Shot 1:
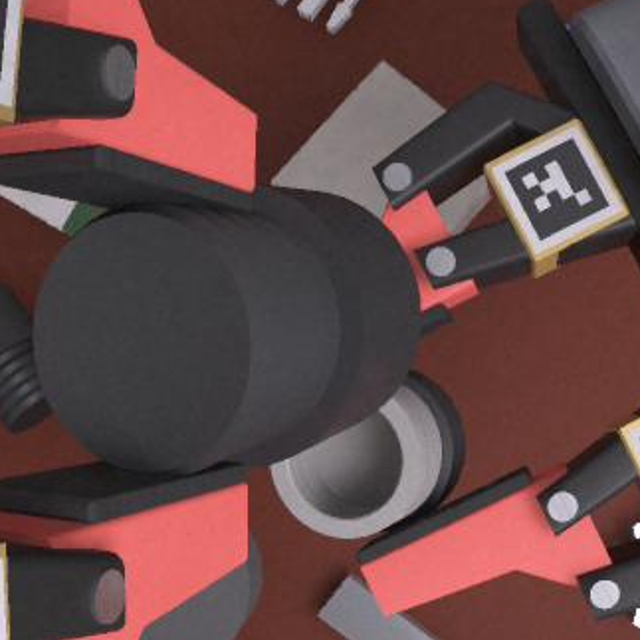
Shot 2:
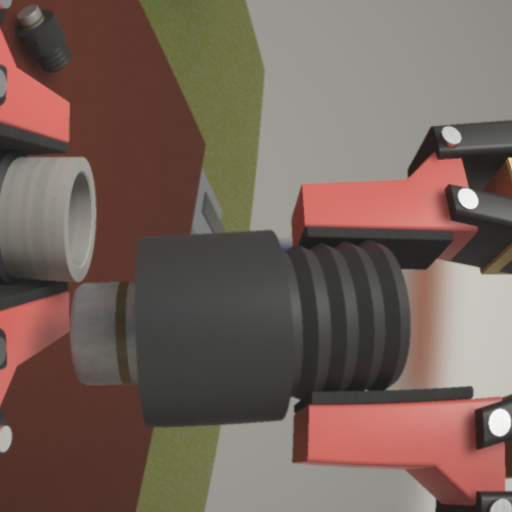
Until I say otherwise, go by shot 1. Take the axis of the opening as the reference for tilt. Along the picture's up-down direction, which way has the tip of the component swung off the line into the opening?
Upward
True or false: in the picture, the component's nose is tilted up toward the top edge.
True
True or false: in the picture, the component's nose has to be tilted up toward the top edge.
False
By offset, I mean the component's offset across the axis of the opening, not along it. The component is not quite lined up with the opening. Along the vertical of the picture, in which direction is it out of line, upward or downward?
Upward
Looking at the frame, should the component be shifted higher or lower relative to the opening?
Lower
